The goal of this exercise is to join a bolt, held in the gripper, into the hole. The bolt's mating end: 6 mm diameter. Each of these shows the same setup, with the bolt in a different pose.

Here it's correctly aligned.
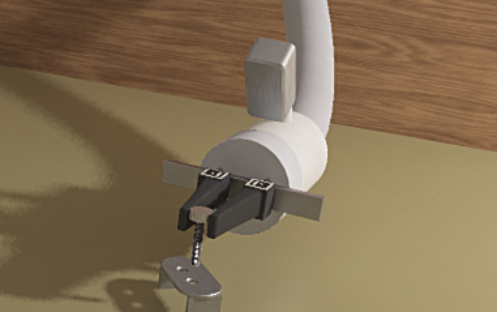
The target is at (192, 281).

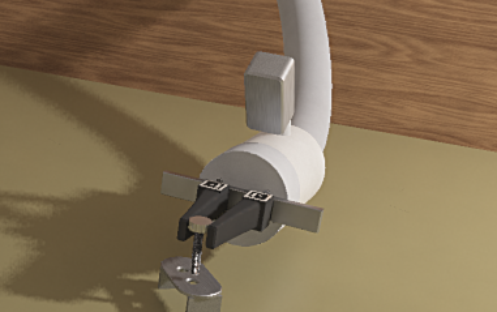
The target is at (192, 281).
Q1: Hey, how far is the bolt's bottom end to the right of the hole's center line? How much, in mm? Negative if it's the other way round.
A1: 0.5

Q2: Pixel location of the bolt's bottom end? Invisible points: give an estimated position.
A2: (194, 273)

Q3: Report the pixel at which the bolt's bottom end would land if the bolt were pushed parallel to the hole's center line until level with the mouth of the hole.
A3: (193, 280)

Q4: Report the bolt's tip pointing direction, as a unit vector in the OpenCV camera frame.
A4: [-0.08, 0.86, 0.50]

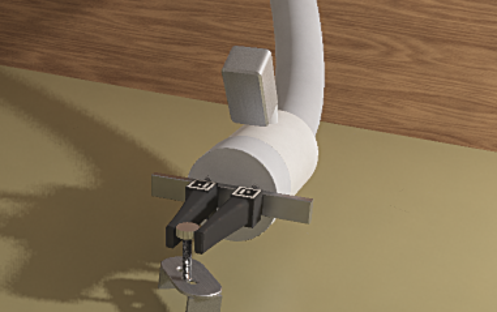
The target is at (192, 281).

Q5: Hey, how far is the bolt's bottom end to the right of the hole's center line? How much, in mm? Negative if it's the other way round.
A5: -4.0

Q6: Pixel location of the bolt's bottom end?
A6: (186, 278)

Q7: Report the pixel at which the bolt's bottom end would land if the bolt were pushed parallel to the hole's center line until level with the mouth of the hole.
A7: (186, 279)

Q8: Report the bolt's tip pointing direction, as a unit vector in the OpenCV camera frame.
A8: [0.00, 0.86, 0.51]

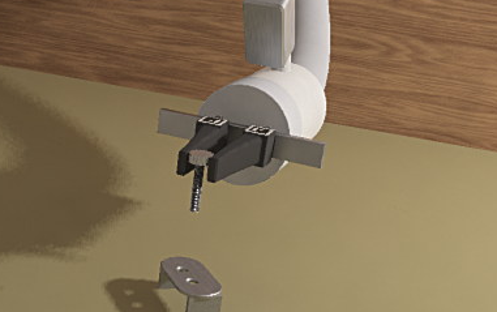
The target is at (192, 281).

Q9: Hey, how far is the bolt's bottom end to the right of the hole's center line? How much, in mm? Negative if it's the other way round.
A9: -4.5

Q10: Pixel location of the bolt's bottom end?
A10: (194, 210)

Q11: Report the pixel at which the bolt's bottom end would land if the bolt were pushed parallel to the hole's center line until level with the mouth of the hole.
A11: (185, 280)

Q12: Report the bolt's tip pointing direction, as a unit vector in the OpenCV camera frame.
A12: [-0.09, 0.87, 0.48]

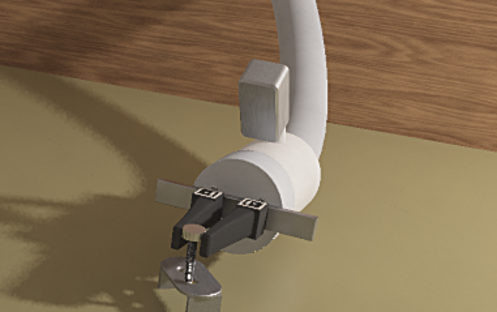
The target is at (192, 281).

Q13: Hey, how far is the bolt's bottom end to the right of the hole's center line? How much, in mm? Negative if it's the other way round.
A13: -2.8

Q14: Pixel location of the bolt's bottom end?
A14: (188, 280)

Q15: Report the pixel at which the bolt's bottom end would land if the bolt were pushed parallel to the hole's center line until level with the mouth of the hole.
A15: (187, 282)

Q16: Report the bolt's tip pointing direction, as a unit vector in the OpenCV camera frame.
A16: [-0.09, 0.86, 0.51]

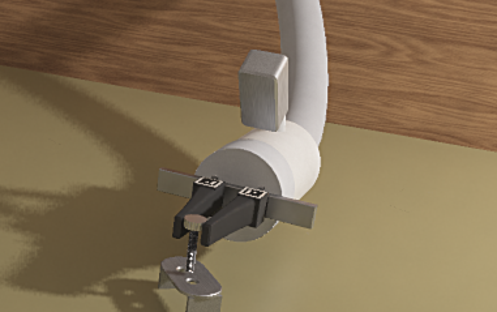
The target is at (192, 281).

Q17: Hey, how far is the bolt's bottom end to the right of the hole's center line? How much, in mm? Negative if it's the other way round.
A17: -2.8

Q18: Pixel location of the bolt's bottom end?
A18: (189, 270)

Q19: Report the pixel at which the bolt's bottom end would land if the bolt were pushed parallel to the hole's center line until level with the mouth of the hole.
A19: (188, 274)

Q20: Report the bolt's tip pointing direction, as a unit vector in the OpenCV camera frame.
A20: [-0.09, 0.87, 0.48]

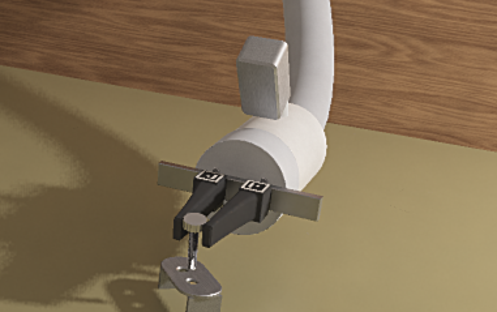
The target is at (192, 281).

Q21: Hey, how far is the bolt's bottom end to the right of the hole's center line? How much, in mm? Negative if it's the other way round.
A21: -1.8

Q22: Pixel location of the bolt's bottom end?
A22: (191, 267)

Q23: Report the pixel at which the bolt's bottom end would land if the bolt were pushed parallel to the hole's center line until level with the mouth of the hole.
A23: (189, 281)

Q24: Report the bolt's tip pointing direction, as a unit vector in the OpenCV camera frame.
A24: [-0.03, 0.77, 0.64]
